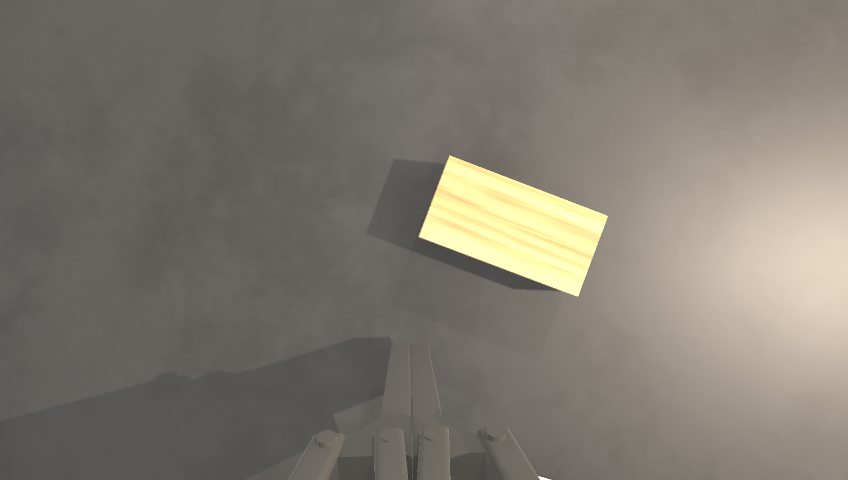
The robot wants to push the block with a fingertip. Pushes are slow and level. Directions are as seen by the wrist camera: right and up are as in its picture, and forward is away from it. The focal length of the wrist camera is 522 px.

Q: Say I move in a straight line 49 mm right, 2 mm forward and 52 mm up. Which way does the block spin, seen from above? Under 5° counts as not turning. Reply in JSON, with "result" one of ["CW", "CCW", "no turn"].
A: {"result": "CCW"}
